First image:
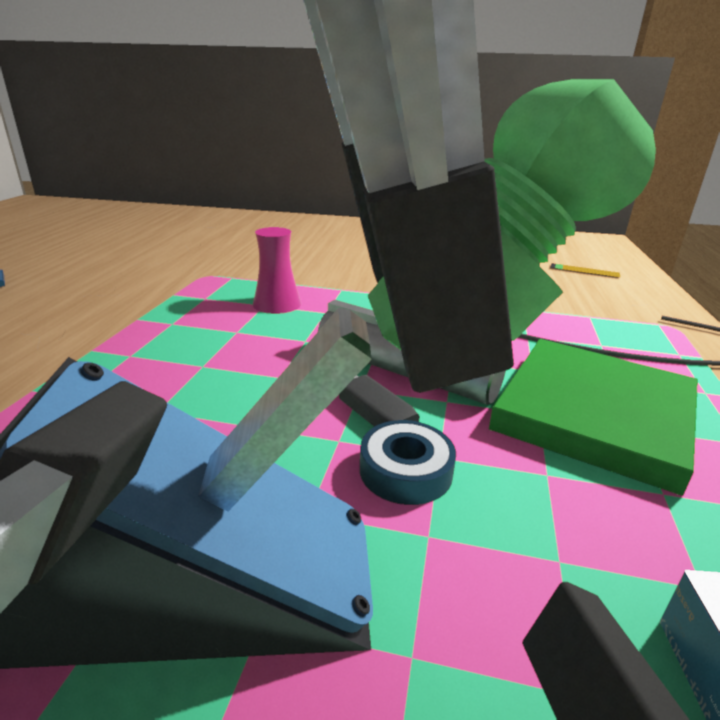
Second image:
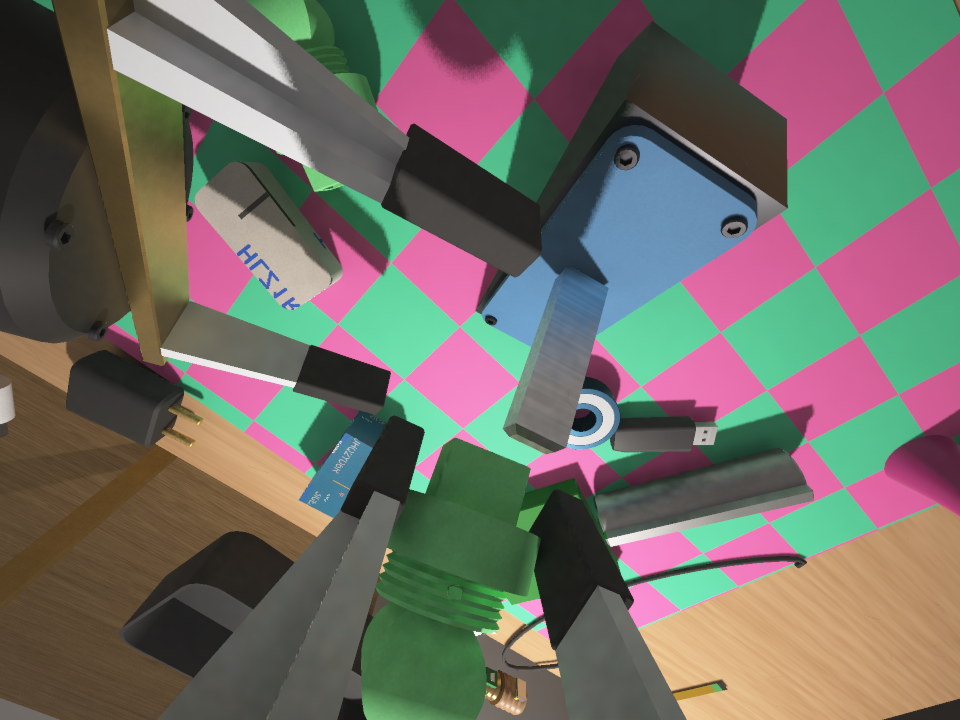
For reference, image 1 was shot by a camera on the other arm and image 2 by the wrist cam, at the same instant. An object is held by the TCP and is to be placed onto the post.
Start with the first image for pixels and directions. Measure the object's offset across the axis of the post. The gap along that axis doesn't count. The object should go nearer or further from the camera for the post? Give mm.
Further, 8.0 mm.
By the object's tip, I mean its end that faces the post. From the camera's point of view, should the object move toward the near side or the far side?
Toward the far side.
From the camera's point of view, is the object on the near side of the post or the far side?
The near side.
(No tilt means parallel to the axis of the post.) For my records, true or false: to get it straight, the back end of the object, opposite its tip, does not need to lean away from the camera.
True
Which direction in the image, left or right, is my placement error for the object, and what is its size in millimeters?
Right, 7.7 mm
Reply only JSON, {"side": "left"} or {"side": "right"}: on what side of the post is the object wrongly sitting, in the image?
{"side": "right"}
